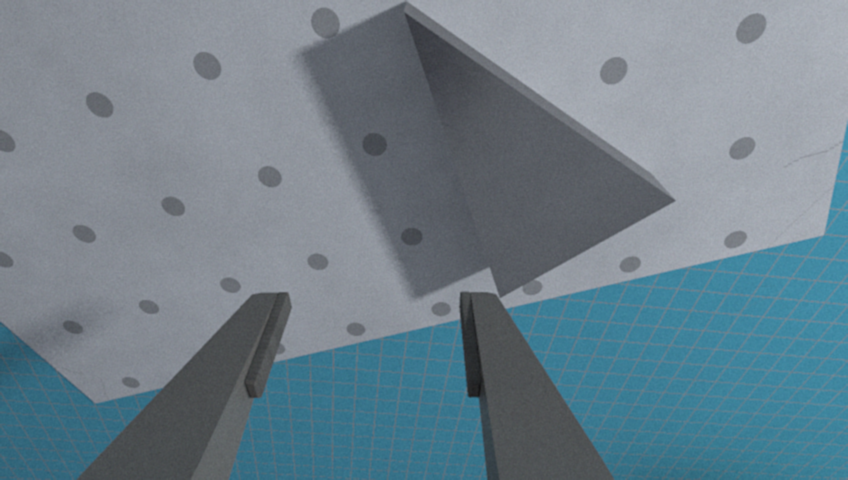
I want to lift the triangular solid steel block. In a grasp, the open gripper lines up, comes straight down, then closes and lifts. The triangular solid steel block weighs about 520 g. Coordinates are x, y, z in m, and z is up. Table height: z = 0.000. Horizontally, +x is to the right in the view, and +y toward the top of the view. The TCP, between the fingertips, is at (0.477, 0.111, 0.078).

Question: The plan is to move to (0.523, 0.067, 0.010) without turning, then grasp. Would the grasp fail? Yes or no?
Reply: Yes
